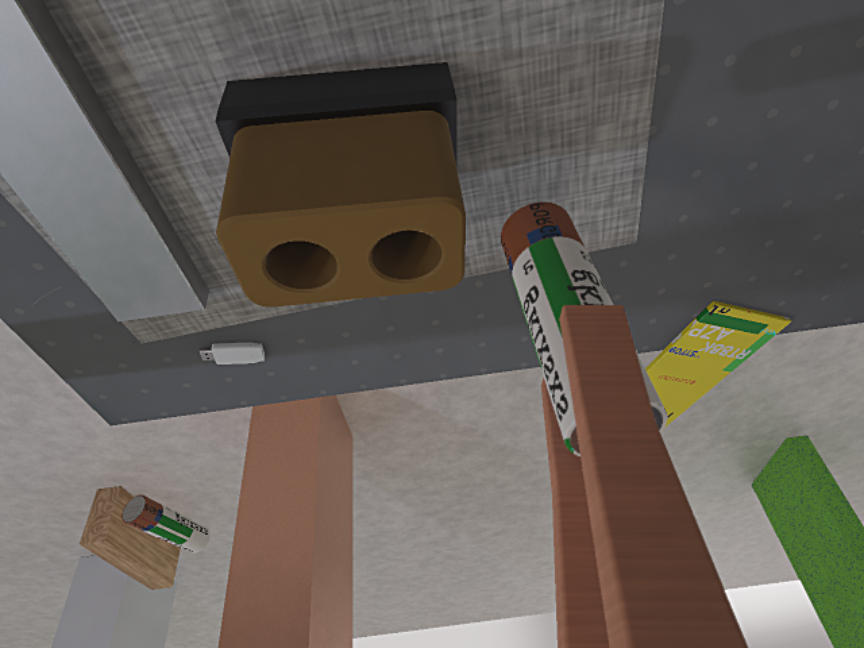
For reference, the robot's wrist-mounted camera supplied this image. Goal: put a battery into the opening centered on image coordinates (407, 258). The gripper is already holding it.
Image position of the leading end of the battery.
(535, 232)

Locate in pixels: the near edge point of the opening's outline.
(398, 233)

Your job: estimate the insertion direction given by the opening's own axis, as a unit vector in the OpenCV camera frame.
[-0.10, -0.80, 0.59]

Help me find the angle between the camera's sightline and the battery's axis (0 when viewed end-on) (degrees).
39°

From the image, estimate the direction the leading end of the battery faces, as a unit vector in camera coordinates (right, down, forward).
[-0.10, -0.70, 0.71]

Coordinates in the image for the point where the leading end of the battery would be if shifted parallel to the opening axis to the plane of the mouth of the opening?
(533, 224)

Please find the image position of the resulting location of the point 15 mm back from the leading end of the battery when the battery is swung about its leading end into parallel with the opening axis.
(546, 270)

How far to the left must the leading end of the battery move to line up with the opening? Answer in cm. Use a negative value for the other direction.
3.91

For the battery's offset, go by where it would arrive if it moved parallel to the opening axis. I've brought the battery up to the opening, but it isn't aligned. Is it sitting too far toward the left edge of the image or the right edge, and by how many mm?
The right edge, 39.1 mm

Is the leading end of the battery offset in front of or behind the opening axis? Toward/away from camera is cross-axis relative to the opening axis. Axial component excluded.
in front

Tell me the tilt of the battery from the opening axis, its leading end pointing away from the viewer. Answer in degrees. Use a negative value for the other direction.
9

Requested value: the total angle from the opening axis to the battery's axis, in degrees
9°
